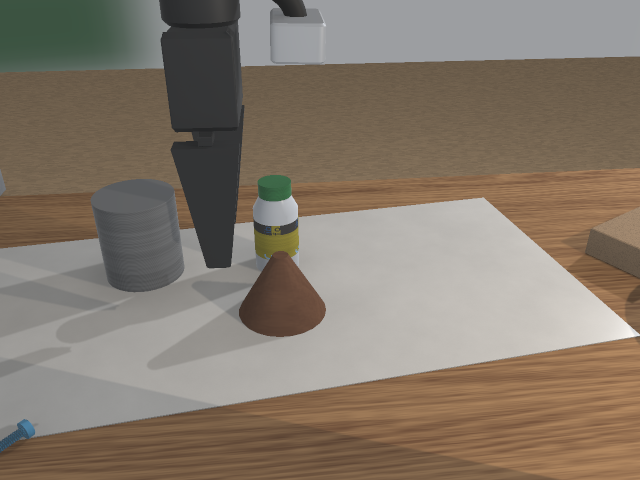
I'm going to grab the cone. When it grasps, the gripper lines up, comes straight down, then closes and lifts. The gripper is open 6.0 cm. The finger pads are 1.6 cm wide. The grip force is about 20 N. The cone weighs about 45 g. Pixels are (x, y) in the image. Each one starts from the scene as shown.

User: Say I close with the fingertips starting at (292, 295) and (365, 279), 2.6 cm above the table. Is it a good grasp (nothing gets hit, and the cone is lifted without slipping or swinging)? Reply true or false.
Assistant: false

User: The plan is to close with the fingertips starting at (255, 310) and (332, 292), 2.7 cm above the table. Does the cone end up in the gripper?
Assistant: No
